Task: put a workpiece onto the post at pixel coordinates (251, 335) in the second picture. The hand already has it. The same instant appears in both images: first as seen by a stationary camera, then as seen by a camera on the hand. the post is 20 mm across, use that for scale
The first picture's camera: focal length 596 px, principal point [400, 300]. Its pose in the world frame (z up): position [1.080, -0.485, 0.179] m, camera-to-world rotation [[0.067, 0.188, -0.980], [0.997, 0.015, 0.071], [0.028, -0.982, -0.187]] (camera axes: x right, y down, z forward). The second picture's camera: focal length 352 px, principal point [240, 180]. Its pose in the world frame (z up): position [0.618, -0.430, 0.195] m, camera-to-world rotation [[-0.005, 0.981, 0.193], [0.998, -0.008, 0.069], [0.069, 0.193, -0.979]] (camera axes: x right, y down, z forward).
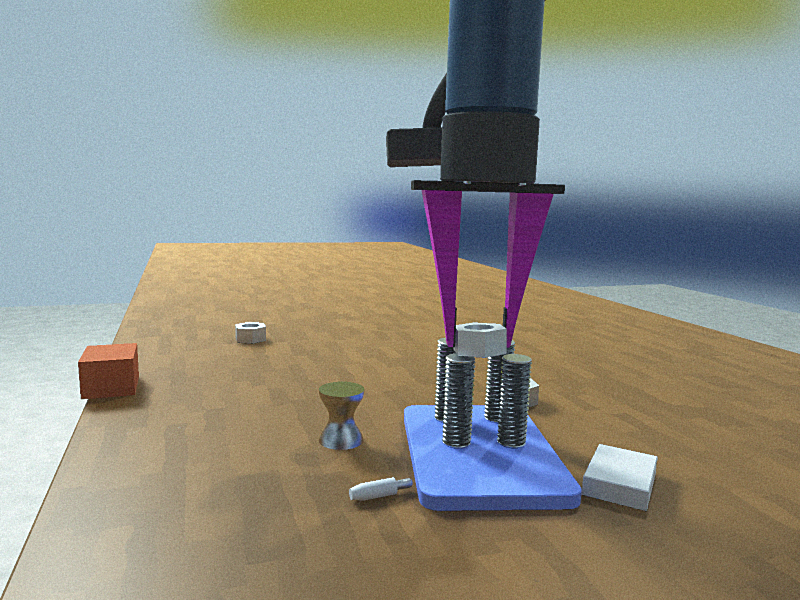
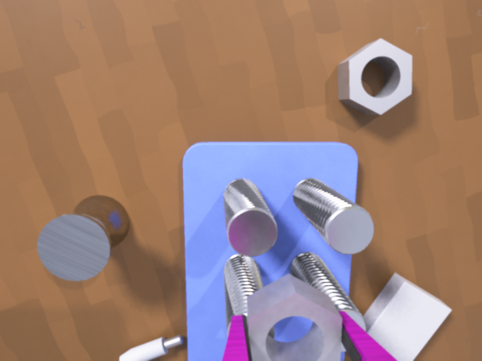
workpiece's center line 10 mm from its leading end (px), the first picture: [479, 337]
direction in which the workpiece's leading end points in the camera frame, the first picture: [0.02, 0.99, 0.13]
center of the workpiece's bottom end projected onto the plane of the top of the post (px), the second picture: [286, 316]
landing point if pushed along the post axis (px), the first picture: [479, 354]
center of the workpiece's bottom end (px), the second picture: [287, 318]
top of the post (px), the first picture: [460, 357]
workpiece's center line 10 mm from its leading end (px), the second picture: [291, 332]

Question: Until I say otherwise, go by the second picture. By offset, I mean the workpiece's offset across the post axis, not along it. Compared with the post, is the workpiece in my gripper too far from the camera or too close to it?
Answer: It's too close to the camera.

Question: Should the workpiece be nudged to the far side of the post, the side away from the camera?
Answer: Yes

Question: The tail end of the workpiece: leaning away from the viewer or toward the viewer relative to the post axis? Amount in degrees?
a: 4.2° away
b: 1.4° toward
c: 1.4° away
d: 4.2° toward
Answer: d

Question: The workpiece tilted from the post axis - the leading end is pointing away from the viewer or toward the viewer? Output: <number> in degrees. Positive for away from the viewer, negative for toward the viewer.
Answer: 4.2
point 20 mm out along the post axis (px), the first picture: [462, 327]
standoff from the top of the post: 1.5 mm
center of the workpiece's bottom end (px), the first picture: [479, 351]

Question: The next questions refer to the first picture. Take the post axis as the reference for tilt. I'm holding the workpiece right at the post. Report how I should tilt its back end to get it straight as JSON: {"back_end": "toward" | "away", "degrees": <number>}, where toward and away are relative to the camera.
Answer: {"back_end": "toward", "degrees": 3.0}

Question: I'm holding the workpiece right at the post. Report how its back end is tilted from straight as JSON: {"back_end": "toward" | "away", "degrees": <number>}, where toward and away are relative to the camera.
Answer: {"back_end": "away", "degrees": 3.0}
